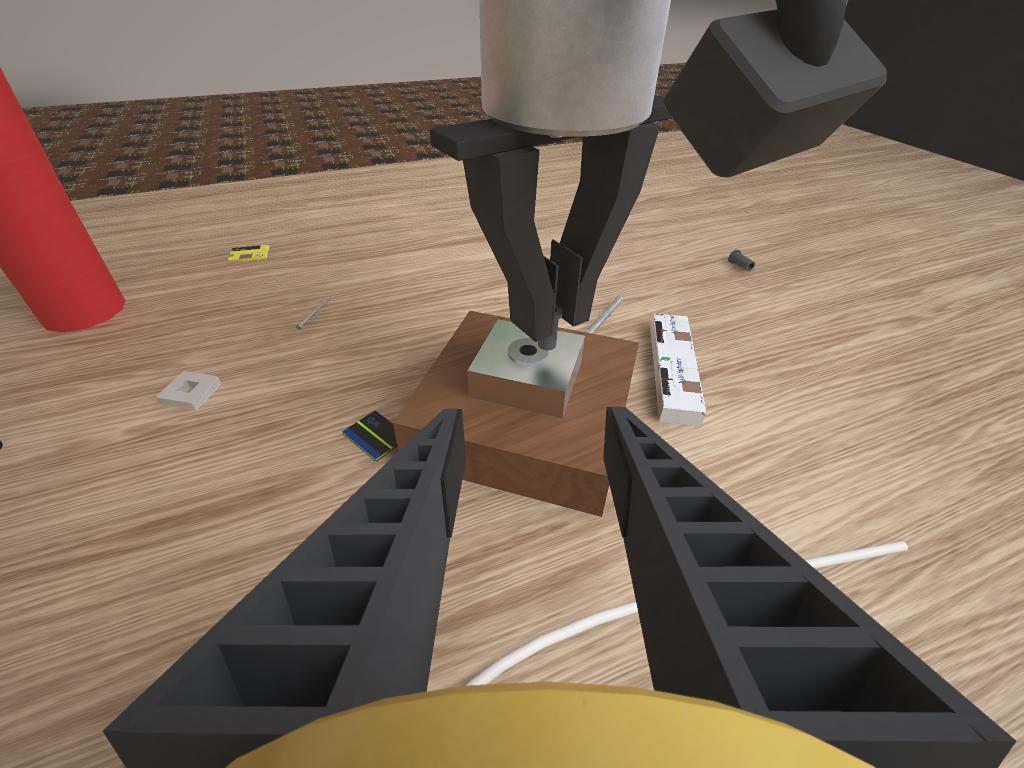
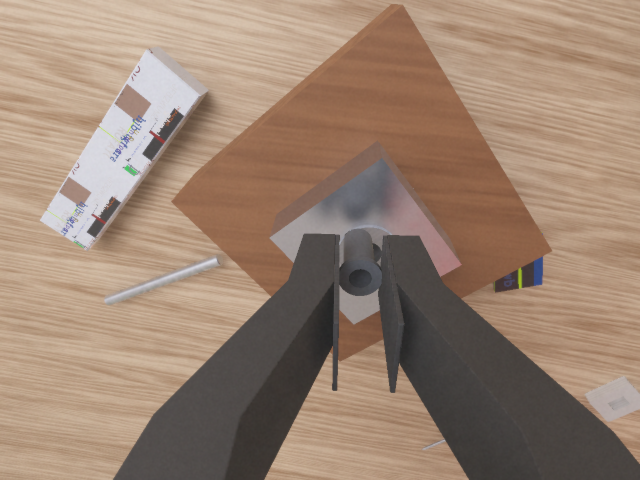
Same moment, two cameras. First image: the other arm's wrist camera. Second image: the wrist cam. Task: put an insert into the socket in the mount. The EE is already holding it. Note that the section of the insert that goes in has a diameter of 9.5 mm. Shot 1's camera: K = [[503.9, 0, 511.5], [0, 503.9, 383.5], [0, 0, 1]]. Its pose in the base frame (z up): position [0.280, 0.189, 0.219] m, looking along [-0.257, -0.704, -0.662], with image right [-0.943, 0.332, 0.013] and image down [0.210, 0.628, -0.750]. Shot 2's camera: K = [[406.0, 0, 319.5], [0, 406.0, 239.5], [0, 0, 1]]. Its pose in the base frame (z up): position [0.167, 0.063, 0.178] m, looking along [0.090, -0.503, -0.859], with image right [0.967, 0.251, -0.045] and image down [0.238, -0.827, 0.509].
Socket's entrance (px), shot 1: (528, 350)
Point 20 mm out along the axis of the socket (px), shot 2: (371, 287)
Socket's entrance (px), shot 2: (368, 253)
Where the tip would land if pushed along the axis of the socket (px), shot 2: (356, 229)
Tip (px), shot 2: (357, 241)
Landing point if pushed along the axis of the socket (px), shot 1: (546, 357)
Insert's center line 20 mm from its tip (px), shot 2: (360, 276)
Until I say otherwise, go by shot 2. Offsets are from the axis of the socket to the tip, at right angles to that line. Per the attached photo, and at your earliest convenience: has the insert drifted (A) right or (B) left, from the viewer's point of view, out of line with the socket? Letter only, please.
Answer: B
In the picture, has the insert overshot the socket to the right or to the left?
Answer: It has overshot to the left.
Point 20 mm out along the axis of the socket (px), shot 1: (529, 319)
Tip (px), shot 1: (547, 344)
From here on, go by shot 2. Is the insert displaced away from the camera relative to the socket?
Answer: No
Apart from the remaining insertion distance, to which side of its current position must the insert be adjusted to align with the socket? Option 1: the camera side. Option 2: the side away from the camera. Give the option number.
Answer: 2
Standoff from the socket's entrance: 8.2 mm
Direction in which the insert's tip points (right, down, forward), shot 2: [0.05, -0.51, 0.86]
